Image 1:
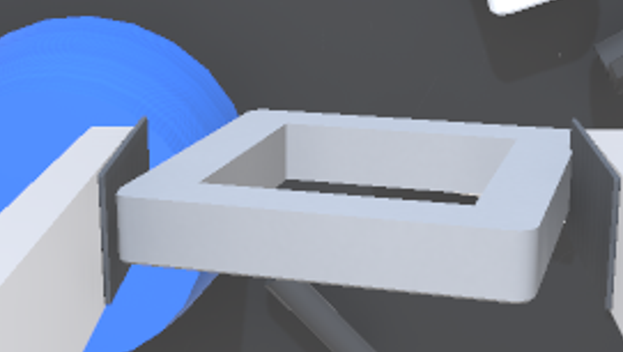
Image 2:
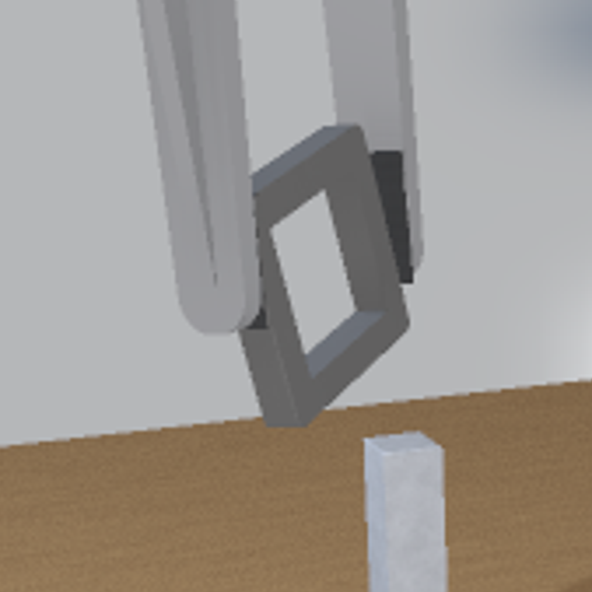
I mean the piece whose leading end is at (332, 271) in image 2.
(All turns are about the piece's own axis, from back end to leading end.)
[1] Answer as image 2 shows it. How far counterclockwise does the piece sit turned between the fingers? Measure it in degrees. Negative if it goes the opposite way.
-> 15
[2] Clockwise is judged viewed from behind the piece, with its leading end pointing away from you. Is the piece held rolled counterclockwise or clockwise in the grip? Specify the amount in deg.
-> Clockwise, 15 deg
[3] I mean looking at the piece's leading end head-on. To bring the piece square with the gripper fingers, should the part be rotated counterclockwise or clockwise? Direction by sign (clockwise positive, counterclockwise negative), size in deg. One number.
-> 15
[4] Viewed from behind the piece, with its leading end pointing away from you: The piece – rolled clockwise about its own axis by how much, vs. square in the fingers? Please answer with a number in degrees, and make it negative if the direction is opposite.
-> 15
